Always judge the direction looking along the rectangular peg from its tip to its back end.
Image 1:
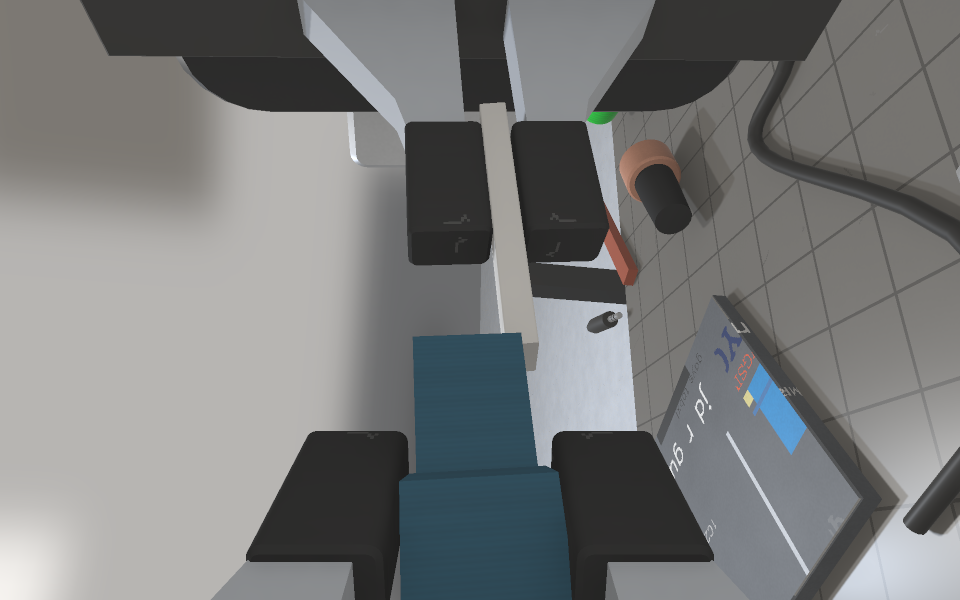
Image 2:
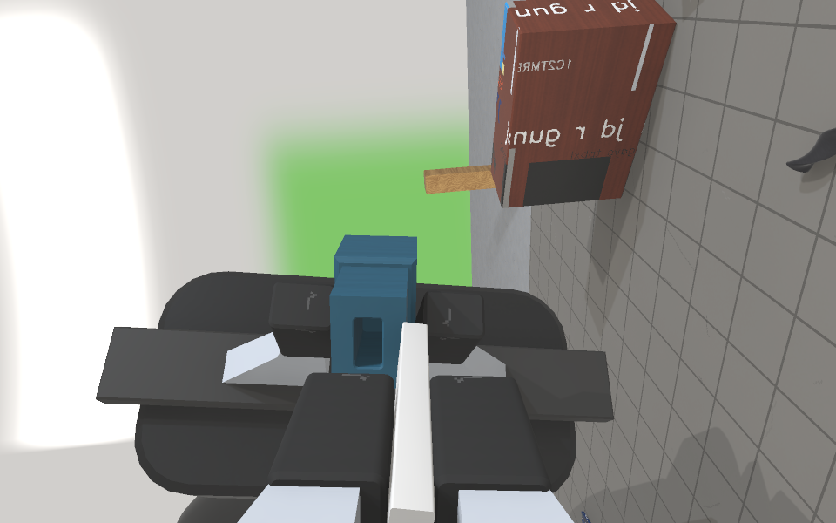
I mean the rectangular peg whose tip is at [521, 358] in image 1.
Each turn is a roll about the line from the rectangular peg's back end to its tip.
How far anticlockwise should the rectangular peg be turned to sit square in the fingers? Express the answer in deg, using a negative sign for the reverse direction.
-5
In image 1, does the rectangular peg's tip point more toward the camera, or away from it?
Toward
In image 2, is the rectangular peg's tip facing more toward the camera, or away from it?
Away
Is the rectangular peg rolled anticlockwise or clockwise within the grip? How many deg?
Anticlockwise, 5°
